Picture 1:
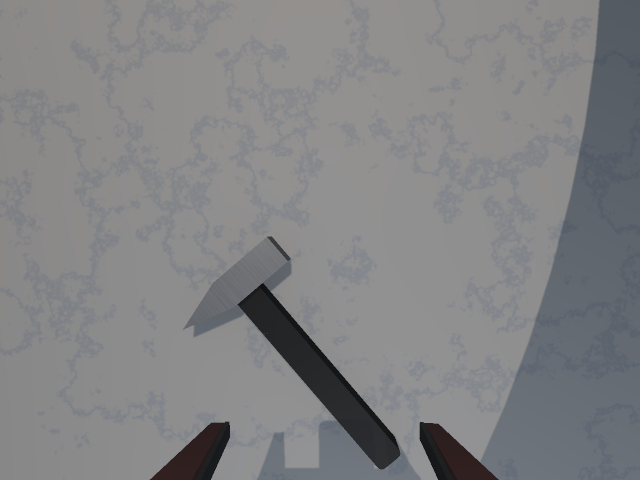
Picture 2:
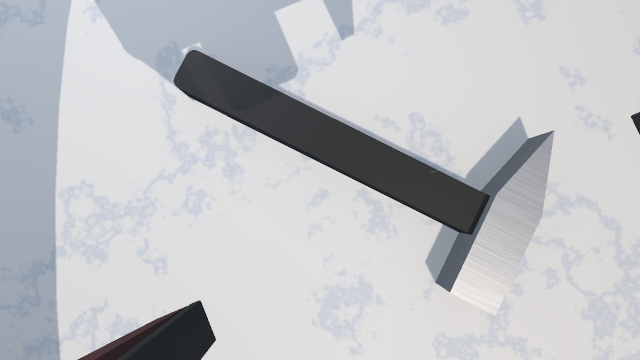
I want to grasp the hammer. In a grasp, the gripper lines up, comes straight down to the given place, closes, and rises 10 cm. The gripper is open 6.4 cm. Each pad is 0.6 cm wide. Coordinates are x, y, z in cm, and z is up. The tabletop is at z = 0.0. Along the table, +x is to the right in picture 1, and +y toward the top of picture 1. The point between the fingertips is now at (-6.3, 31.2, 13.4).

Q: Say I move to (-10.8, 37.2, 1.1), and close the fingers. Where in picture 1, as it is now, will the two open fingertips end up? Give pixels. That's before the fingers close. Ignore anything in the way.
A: (213, 240) and (306, 240)

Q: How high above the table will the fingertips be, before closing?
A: 1.1 cm

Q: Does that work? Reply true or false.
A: false
